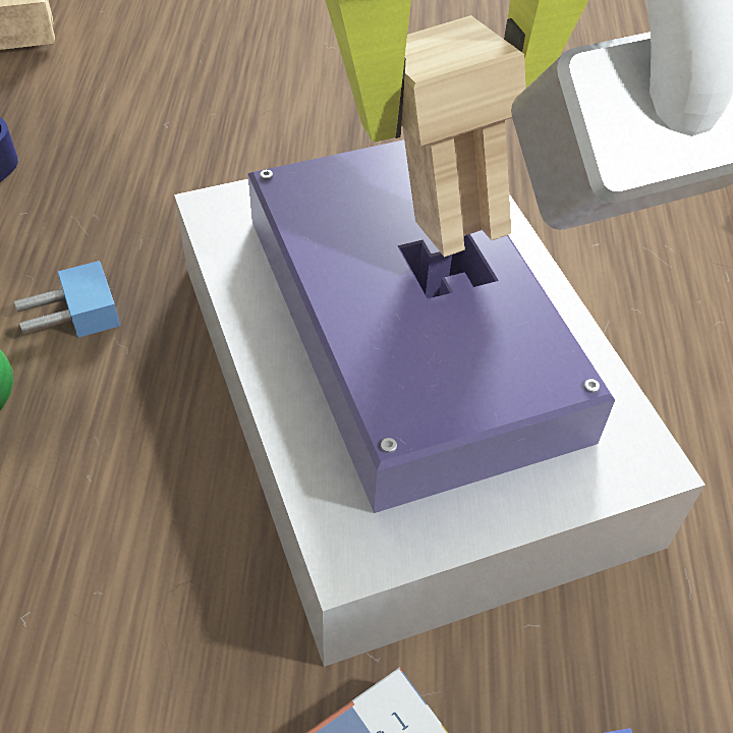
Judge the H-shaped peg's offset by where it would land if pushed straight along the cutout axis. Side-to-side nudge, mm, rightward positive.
-3 mm
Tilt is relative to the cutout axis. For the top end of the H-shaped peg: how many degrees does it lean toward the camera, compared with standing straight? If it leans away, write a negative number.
-8°
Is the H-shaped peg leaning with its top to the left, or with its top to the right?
Top to the left
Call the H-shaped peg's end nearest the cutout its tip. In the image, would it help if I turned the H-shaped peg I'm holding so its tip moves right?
No
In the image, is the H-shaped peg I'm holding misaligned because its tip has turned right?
Yes
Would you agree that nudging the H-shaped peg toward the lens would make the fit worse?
No
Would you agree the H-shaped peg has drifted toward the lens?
No
